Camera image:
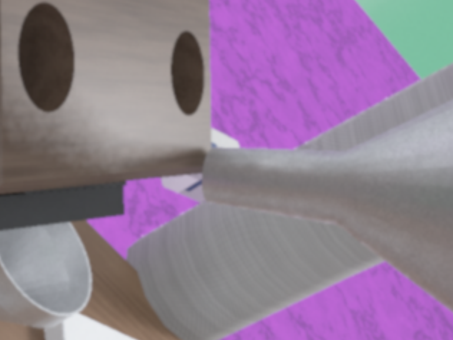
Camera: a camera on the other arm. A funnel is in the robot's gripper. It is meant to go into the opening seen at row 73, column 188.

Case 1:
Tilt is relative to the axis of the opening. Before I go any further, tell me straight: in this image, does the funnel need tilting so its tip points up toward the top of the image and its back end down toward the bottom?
No
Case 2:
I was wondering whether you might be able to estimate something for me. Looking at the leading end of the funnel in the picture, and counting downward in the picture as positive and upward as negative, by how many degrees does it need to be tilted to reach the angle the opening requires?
+5°
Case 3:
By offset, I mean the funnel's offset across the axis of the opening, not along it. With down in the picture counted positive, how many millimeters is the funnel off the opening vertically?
20.2 mm
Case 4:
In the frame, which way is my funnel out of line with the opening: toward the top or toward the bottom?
bottom
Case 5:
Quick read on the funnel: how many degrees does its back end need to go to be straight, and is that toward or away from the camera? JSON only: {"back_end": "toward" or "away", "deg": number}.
{"back_end": "toward", "deg": 2}
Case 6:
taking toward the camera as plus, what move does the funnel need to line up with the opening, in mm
+7.7 mm
